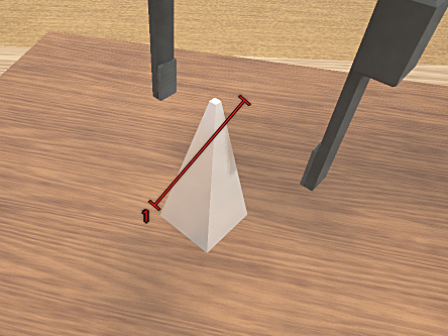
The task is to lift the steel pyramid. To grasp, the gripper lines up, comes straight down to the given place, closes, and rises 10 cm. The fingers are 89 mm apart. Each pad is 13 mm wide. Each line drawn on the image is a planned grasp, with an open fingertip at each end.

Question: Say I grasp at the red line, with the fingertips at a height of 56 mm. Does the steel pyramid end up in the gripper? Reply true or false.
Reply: true
